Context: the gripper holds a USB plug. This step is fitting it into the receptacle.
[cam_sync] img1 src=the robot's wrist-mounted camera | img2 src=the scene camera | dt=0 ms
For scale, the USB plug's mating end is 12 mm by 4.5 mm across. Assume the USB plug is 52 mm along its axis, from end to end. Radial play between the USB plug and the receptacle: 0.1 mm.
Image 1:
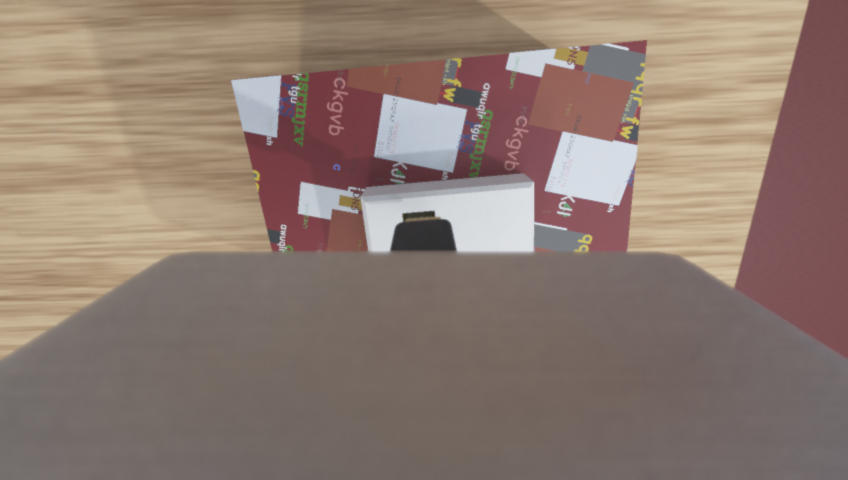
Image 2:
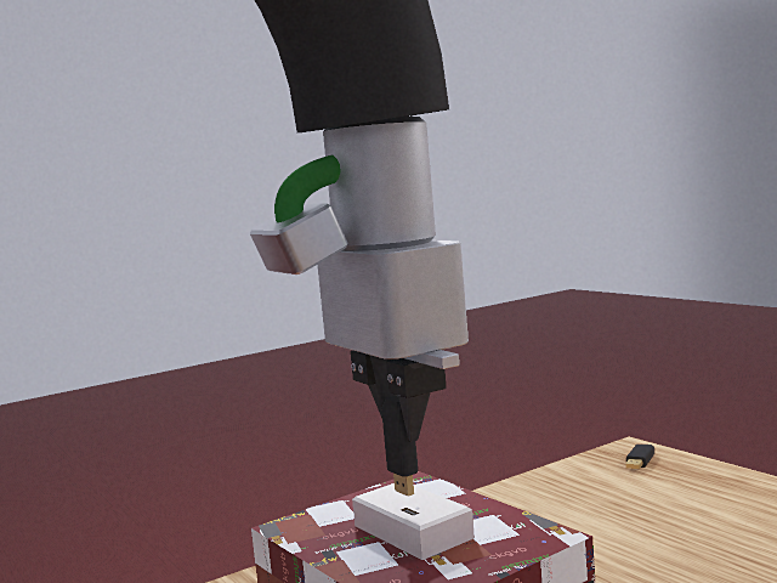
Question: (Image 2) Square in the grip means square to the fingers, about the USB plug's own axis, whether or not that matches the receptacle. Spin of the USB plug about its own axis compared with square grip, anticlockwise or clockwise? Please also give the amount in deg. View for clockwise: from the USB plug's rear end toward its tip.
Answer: anticlockwise, 5°
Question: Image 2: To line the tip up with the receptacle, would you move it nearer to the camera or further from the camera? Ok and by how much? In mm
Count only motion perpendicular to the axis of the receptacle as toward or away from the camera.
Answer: nearer, 1.0 mm
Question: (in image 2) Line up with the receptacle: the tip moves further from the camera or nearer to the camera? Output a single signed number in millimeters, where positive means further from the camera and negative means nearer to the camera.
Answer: -1.0
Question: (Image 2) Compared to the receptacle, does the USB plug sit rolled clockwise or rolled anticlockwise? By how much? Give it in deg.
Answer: 0°
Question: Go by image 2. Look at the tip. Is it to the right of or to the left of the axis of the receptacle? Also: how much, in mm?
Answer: left, 1.8 mm
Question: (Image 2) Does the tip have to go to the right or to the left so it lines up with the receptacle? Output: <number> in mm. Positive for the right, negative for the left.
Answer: 1.8
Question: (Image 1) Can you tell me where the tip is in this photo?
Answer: [423, 223]
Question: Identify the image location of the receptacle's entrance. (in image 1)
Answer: [418, 217]
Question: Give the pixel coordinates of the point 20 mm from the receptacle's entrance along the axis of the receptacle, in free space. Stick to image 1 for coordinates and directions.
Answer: [418, 236]
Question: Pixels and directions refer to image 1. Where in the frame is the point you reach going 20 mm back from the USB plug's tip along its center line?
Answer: [423, 244]
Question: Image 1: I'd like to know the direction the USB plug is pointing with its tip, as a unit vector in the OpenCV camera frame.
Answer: [0.00, -0.35, 0.94]
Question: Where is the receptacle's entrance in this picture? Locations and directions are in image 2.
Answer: [409, 511]
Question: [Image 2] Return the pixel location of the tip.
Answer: [404, 492]
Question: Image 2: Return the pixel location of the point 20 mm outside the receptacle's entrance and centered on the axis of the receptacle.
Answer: [406, 475]
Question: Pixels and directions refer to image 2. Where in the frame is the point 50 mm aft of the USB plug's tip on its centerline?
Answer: [396, 402]
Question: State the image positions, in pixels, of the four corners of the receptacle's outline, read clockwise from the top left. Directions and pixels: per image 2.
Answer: [399, 509], [406, 507], [420, 513], [413, 515]
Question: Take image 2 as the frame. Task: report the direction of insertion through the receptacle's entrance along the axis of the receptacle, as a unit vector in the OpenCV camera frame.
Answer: [0.09, 0.99, 0.14]
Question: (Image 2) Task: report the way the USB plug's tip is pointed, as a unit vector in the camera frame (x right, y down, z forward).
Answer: [0.09, 0.99, 0.14]
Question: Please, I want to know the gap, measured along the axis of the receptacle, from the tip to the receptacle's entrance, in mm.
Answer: 10.3 mm
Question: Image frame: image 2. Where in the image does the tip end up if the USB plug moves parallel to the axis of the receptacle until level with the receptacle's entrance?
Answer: [406, 511]
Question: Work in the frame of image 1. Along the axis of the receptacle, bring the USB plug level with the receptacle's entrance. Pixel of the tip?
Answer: [423, 215]
